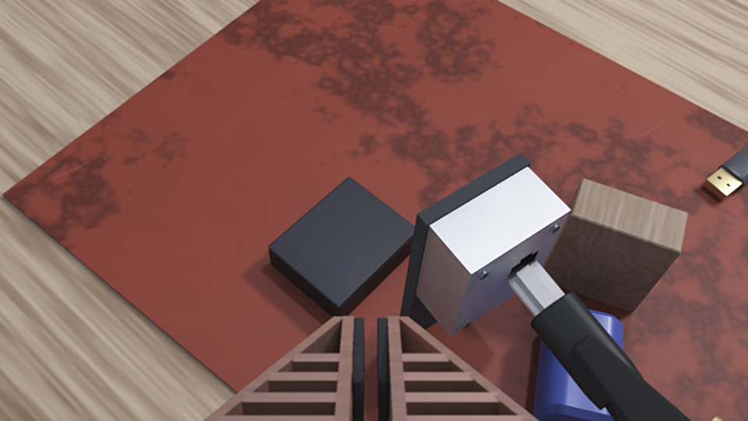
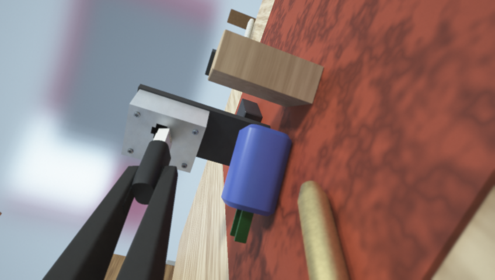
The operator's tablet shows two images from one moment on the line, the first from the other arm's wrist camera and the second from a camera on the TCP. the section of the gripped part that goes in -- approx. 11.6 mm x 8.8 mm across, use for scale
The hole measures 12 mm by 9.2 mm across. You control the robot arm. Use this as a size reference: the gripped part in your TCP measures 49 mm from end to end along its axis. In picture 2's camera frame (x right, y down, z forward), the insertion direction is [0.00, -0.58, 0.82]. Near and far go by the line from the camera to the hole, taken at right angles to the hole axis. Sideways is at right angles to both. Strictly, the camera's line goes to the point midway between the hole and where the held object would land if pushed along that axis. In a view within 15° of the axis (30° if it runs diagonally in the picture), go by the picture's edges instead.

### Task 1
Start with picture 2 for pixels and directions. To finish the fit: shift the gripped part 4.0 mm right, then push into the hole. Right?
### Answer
No. That move goes the wrong way. Tilt the gripped part's back end 2.9° towards the camera, pivoting on its tip. Twist it 20.6° clockwise, as seen from its back end. Shift the gripped part 4.0 mm left. Then guide it straight in.
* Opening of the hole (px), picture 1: (523, 264)
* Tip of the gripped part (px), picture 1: (523, 273)
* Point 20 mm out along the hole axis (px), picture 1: (564, 309)
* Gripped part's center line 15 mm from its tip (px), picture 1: (551, 308)
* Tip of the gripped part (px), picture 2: (165, 135)
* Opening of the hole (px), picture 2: (160, 132)
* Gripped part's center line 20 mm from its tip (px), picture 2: (158, 156)
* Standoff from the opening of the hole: 1.4 mm
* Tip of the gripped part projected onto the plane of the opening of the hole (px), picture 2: (166, 134)
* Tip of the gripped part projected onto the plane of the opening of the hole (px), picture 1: (520, 270)
